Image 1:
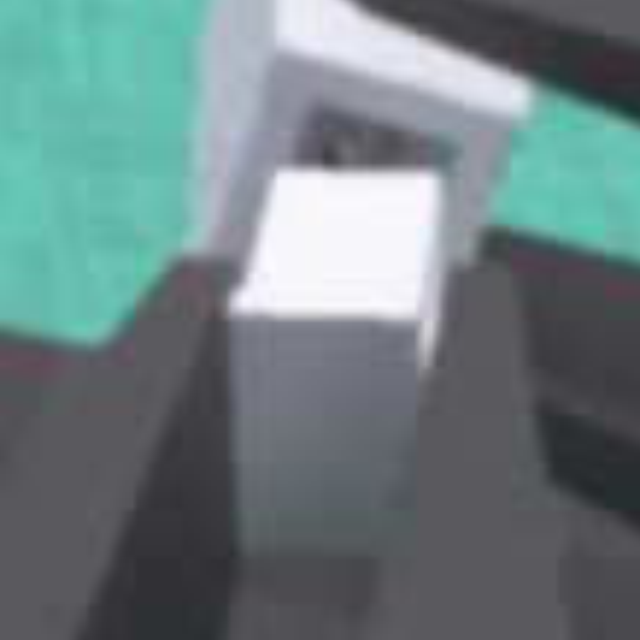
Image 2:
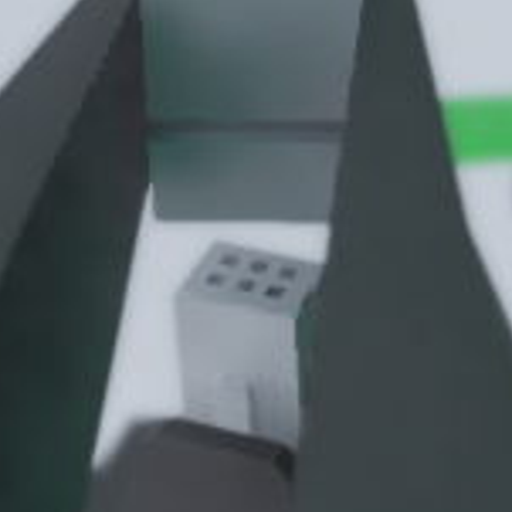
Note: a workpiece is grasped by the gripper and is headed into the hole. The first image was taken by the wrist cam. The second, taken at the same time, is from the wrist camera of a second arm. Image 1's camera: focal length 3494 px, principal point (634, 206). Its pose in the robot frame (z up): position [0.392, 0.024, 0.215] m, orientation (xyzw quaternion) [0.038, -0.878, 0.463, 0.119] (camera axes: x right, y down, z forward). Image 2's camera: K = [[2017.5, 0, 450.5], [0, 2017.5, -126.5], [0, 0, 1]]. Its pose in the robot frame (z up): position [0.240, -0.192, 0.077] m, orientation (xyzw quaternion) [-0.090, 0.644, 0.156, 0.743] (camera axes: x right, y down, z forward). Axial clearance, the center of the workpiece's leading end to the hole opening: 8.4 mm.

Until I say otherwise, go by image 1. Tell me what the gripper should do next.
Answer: Swing the workpiece's rear end 6 degrees to the right, pivoting on its leading end. Twist it 19 degrees clockwise, as seen from its rear end. Move the workpiece 1.4 mm away from the viewer. Then guide it straight in.
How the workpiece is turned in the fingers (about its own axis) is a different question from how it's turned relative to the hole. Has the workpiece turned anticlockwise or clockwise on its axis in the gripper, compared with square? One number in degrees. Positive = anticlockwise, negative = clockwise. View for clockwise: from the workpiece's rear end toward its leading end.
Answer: 0
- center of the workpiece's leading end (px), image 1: (360, 271)
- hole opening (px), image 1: (353, 215)
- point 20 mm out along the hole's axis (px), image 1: (355, 426)
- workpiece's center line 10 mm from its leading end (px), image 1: (339, 376)
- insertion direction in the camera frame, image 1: [-0.07, -0.47, 0.88]
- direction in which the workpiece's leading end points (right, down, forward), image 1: [0.03, -0.45, 0.89]
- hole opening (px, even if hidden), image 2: (267, 184)
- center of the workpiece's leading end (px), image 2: (252, 276)
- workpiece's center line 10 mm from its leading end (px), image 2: (259, 375)
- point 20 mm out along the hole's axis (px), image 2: (273, 401)
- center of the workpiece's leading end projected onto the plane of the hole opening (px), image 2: (249, 182)
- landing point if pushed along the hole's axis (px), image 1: (360, 189)
